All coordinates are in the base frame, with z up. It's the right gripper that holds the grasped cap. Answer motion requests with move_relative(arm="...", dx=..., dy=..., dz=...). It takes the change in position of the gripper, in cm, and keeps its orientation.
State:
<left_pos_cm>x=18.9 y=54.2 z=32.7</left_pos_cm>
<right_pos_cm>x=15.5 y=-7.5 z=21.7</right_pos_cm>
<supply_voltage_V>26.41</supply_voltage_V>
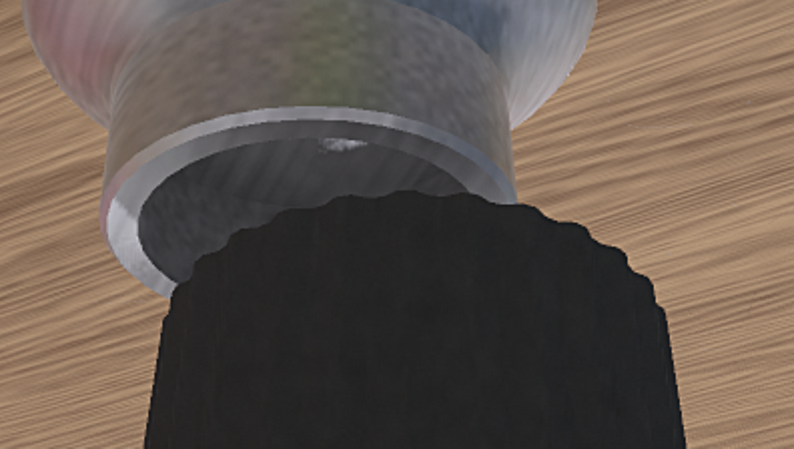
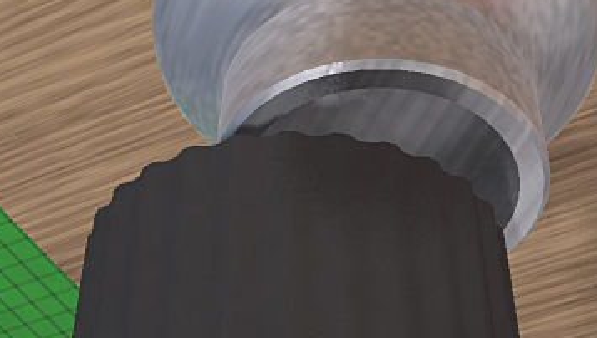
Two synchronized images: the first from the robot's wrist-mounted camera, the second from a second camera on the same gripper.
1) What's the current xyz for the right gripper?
x=15.5 y=-7.5 z=21.7
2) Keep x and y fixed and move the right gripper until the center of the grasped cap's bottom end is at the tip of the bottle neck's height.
move_relative(arm="right", dx=0.0, dy=0.0, dz=-1.0)
